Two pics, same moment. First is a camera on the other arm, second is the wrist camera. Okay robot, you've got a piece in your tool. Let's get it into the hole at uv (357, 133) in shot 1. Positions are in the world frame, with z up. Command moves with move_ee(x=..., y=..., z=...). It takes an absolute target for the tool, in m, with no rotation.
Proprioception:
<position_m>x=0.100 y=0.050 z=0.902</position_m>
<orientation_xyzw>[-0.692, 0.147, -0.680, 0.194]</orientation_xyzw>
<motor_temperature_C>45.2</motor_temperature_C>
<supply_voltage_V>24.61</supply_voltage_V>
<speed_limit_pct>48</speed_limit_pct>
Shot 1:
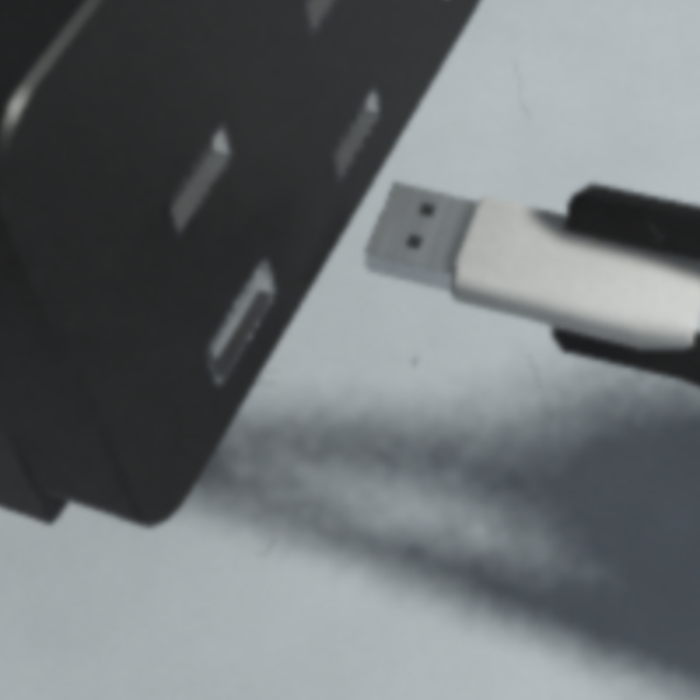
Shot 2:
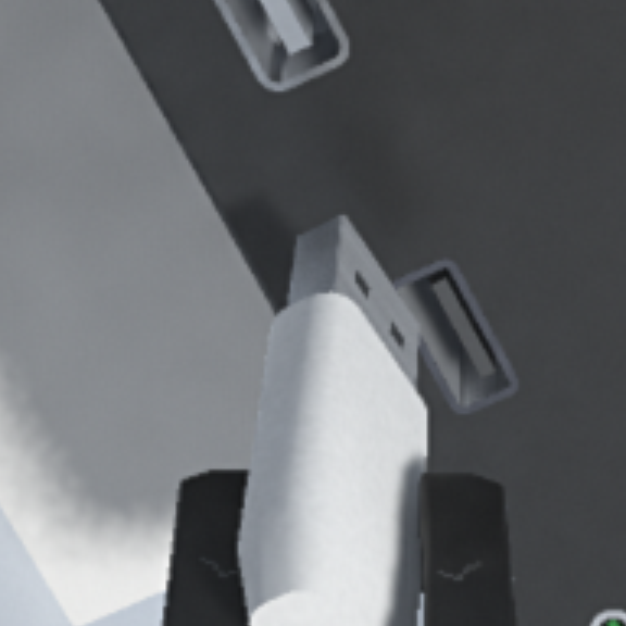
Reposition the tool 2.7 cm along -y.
move_ee(x=0.100, y=0.023, z=0.902)
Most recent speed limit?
48%
